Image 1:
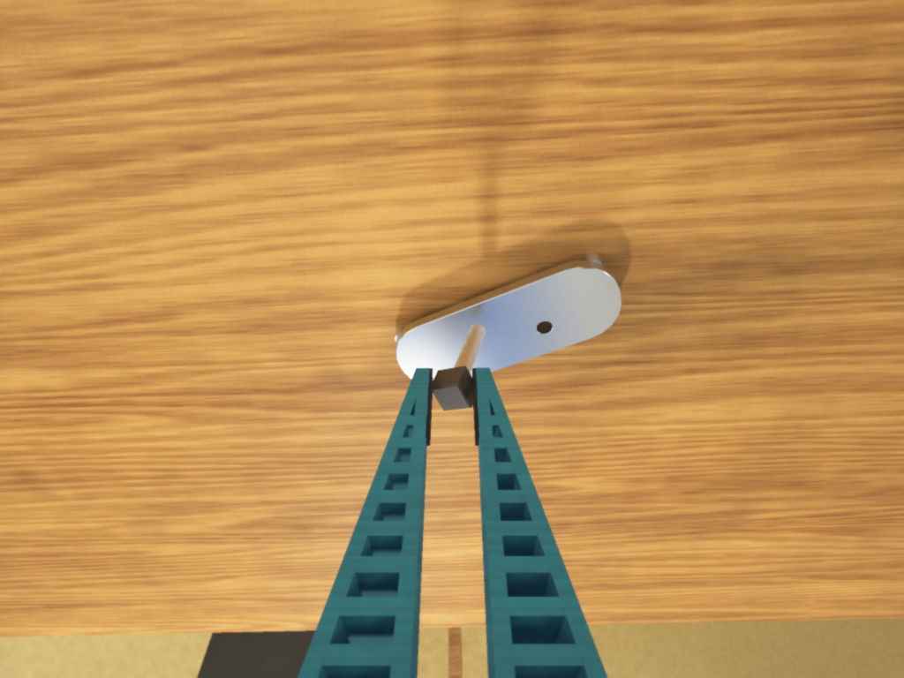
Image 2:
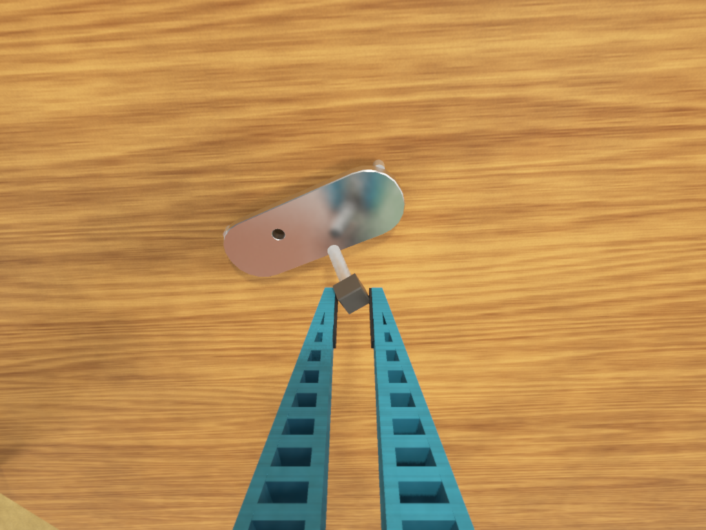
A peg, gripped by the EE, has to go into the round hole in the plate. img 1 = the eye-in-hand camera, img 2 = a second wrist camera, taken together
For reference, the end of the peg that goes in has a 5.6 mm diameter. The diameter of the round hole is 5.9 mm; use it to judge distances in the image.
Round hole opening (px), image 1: (544, 327)
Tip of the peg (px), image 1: (477, 330)
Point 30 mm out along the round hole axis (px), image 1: (557, 384)
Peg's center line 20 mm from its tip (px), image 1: (463, 367)
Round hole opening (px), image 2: (278, 234)
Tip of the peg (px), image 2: (333, 250)
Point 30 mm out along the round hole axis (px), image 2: (267, 278)
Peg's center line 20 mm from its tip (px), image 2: (345, 277)
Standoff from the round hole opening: 6.5 mm
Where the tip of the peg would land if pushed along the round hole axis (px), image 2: (334, 241)
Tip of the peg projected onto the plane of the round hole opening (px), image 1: (477, 319)
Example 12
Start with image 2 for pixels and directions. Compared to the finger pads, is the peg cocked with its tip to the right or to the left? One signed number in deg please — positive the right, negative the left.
-16
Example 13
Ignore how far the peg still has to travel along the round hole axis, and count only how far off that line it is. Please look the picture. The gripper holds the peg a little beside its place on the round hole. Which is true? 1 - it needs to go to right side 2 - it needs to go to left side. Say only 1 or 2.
2
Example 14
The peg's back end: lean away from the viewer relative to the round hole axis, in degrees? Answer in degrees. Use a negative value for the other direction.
-4
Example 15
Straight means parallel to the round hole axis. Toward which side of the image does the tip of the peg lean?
Left
